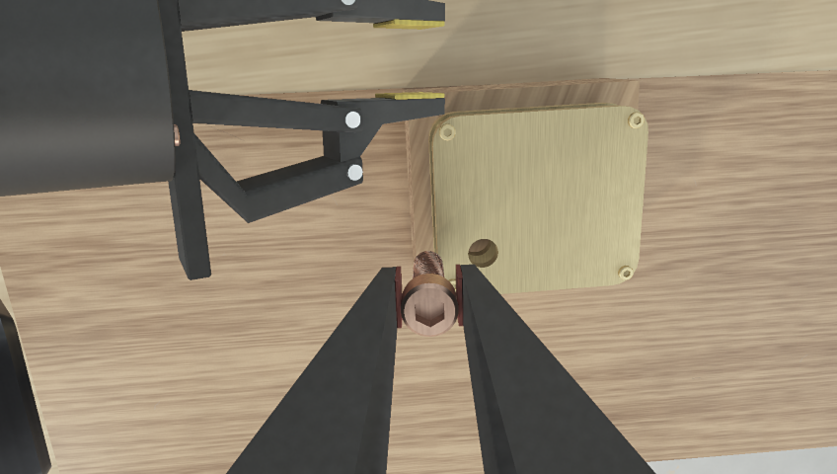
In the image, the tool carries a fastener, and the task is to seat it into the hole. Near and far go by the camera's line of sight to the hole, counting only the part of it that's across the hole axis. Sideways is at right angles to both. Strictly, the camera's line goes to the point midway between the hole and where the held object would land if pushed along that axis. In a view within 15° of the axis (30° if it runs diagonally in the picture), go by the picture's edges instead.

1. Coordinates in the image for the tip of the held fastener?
[428, 264]
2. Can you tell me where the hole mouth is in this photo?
[483, 253]
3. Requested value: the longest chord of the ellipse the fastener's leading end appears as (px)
29 px
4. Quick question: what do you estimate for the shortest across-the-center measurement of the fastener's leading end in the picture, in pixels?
27 px
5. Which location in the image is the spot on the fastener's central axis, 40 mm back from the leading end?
[429, 303]
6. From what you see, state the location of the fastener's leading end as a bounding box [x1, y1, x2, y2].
[413, 250, 442, 277]
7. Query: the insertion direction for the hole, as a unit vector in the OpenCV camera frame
[-0.07, -0.30, 0.95]
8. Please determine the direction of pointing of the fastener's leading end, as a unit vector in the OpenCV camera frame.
[0.01, -0.28, 0.96]
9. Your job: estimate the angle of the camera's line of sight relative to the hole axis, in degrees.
22°
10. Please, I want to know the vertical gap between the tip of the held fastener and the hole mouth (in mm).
1 mm
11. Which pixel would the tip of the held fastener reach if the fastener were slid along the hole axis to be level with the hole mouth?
[428, 263]
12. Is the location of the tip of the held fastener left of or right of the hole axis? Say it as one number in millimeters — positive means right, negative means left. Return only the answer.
-22
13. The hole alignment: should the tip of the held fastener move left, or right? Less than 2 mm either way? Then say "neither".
Right
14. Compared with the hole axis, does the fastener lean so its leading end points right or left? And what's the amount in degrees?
Right, 4°
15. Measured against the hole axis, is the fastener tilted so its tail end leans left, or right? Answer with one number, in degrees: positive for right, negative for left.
-4
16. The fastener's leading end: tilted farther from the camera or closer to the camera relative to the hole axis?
Farther
